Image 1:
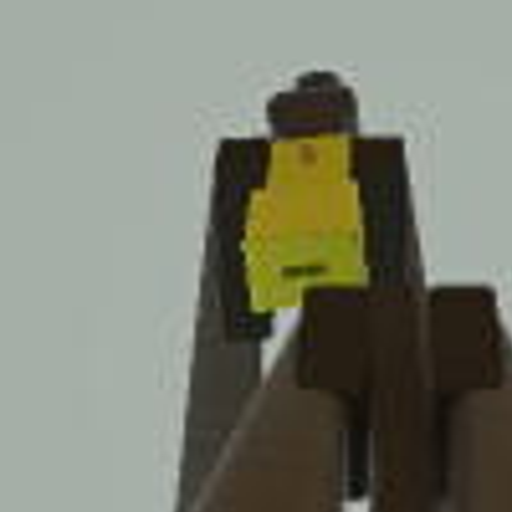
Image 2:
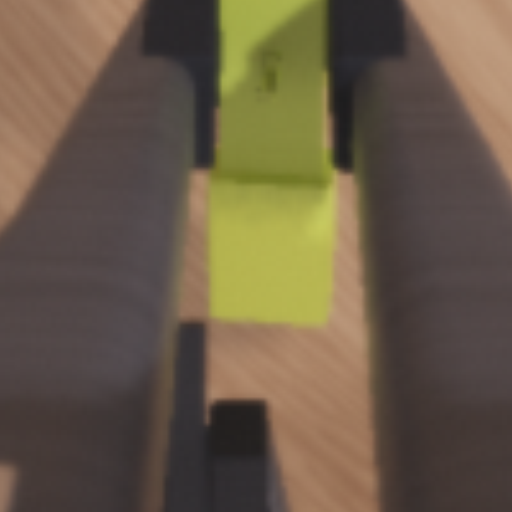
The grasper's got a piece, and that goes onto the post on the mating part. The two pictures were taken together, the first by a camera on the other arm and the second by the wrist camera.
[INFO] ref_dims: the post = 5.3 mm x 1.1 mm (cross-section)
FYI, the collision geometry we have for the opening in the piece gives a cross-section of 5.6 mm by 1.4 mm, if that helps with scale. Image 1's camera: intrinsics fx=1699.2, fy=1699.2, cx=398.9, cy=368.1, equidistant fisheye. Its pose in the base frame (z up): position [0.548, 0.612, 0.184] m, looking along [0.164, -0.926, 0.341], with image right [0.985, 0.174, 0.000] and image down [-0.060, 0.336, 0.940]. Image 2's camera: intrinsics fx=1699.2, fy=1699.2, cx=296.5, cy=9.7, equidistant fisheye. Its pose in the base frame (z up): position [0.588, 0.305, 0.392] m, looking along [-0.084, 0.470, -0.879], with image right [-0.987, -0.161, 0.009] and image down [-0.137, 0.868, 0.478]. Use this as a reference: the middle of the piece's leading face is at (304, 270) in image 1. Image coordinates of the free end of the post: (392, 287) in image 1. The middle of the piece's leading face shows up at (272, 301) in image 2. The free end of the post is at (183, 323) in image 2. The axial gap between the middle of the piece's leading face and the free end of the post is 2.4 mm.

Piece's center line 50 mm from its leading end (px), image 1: (313, 143)
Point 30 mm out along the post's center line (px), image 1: (386, 201)
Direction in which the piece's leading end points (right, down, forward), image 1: [0.03, 0.42, -0.91]
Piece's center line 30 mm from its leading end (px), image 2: (274, 63)
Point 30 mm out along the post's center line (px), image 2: (178, 87)
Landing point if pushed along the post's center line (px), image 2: (271, 318)
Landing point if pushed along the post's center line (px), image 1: (304, 278)
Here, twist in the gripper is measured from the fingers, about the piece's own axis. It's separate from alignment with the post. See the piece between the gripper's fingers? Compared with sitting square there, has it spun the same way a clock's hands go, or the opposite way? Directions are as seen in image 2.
It has spun the same way as a clock's hands, by 6°.
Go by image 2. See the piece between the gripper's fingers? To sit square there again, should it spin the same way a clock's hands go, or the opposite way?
It should spin the opposite way to a clock's hands, by 6°.
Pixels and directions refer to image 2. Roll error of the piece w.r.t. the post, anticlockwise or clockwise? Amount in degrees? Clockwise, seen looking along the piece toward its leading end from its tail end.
Clockwise, 6 degrees
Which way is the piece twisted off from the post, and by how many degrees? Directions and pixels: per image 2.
Clockwise, 6°
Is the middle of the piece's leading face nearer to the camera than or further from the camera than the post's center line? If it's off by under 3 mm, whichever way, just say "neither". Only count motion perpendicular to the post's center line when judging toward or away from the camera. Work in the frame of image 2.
neither
